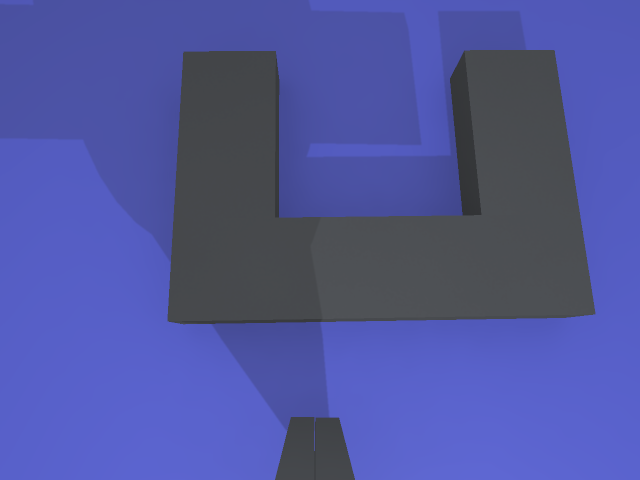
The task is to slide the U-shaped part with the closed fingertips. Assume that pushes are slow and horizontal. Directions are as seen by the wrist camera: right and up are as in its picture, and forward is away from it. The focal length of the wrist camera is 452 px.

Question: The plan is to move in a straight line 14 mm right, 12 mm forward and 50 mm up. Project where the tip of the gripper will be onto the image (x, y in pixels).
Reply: (367, 233)

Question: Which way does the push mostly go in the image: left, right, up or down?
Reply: up

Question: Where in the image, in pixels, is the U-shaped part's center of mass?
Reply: (374, 206)

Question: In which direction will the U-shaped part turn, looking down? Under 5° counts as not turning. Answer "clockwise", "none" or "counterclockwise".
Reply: none
